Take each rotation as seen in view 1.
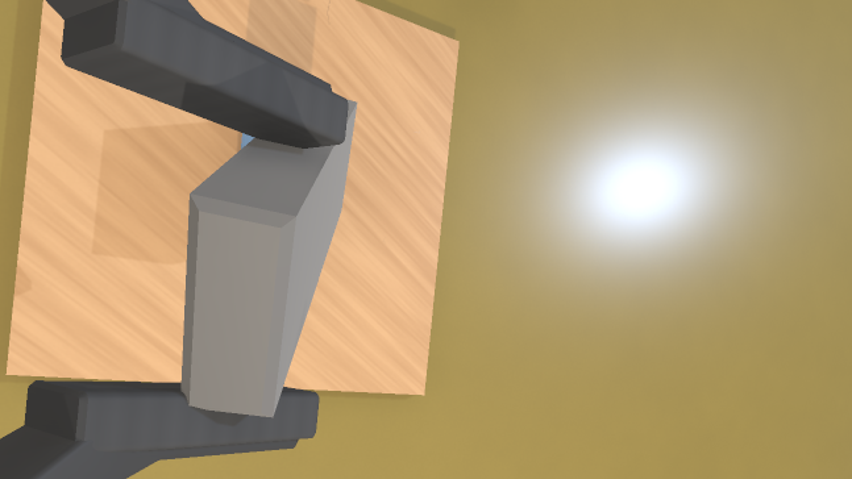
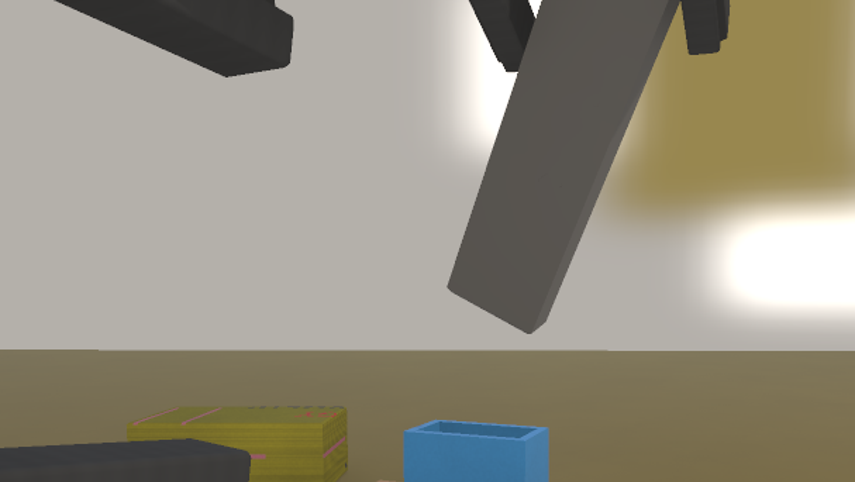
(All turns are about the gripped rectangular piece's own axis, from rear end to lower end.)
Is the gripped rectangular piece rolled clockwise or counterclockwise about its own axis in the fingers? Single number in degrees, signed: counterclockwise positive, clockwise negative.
-4
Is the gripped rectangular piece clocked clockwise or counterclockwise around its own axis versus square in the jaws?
clockwise
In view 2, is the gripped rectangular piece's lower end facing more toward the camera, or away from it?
away
